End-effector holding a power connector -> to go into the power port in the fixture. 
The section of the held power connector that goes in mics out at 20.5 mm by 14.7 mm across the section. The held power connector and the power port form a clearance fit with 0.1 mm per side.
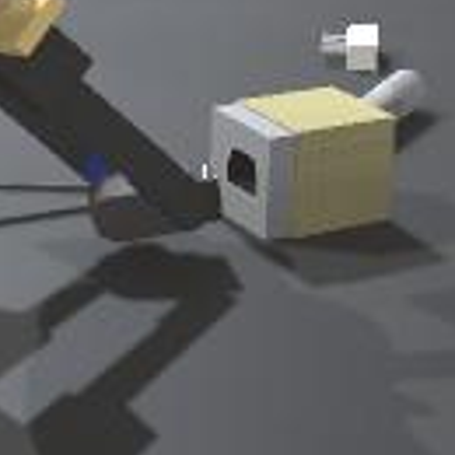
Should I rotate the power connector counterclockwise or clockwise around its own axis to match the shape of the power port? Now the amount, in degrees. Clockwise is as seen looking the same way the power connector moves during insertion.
Hard to tell from this view: somewhere between 21° clockwise and 8° counterclockwise. A closer look or another angle would help.
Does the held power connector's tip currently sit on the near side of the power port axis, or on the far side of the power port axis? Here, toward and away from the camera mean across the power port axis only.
near side
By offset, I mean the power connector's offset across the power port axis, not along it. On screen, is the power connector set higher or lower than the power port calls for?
lower
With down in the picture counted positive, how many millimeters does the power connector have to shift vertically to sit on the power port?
-5.5 mm
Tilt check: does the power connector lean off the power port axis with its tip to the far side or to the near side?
near side
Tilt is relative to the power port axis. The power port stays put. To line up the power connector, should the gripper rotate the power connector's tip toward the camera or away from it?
Rotate the tip 19° away from the camera.
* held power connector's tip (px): (215, 191)
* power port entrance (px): (242, 170)
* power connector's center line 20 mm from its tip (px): (160, 199)
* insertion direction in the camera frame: [0.83, -0.07, 0.55]
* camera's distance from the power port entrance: 67.1 cm
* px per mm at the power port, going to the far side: 1.4
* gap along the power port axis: 20.4 mm
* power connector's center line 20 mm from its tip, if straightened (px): (166, 199)
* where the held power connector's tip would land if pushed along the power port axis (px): (262, 182)
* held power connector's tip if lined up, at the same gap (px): (195, 179)
